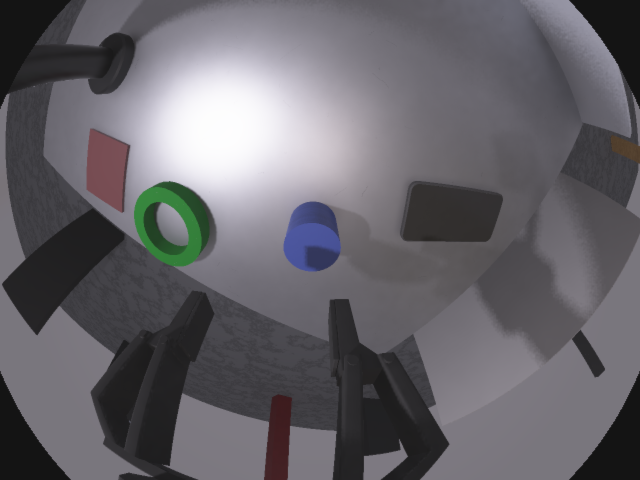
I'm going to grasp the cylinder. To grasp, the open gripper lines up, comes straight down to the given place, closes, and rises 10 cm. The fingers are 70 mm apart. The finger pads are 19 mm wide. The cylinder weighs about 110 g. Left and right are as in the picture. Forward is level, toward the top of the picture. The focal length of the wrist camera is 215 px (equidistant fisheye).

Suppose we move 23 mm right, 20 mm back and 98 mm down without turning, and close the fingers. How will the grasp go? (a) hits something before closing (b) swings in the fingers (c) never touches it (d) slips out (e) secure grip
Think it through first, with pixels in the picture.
Open fingertips: [276, 245] and [347, 246]
Their height above the table: 47 mm
Way in: clear.
The fingers overlap it by 8 mm from their tips.
Width at the pads: 52 mm
Once gripped, the pads press on it head-on.
Weight: about 110 g
Center of mass: [312, 234], 2 mm horizontally from the middle of where it's gripped
The pads can hold that.
Answer: e

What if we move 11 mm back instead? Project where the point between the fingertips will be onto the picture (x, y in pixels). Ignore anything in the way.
[269, 320]

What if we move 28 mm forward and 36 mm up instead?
[236, 329]
